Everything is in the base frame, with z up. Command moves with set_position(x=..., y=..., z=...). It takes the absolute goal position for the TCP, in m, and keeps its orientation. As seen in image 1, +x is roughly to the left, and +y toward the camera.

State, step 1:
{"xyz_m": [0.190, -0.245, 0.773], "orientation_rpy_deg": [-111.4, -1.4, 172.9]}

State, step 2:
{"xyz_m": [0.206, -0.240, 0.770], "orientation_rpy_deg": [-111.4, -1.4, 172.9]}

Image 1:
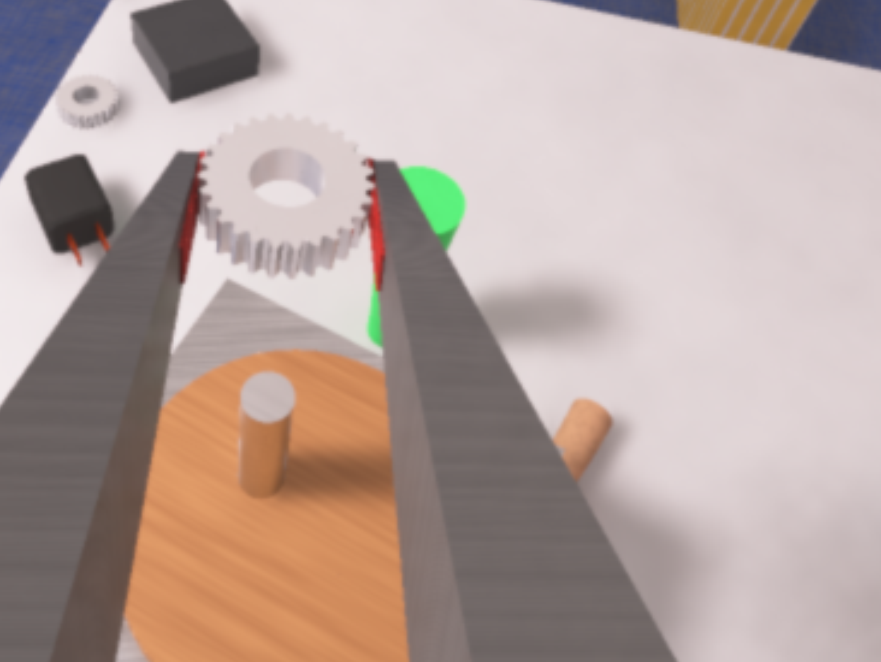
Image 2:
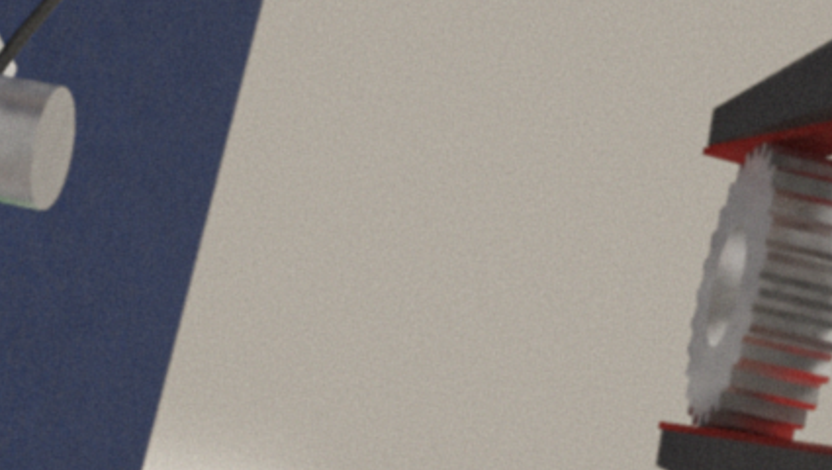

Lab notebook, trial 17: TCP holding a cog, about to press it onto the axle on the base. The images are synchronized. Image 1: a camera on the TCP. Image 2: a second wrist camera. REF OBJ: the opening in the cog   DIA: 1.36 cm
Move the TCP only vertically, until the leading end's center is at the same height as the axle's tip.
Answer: set_position(x=0.206, y=-0.240, z=0.697)
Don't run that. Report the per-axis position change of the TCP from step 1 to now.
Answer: [0.016, 0.005, -0.003]
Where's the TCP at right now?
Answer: [0.206, -0.240, 0.770]
